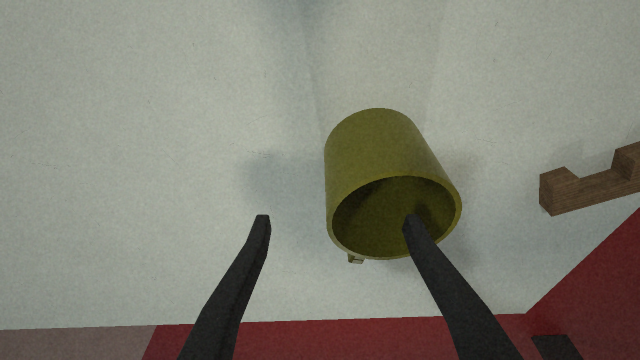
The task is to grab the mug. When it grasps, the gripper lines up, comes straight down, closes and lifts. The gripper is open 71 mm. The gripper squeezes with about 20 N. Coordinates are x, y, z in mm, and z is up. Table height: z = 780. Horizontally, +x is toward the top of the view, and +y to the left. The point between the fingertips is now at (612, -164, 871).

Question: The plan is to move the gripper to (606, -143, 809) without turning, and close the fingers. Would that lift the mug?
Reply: Yes.

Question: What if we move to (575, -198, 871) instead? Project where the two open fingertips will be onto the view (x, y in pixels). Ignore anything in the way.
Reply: (330, 261) and (443, 261)

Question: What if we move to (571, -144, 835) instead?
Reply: (256, 222) and (351, 222)

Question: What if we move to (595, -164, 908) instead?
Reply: (263, 309) and (416, 308)

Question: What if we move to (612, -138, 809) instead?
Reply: (245, 156) and (344, 156)

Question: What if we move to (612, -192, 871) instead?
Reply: (323, 222) and (456, 222)

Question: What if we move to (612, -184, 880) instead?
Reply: (306, 237) and (447, 236)

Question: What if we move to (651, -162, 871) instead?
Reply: (254, 164) and (417, 164)

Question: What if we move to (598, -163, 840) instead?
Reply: (278, 200) and (385, 200)
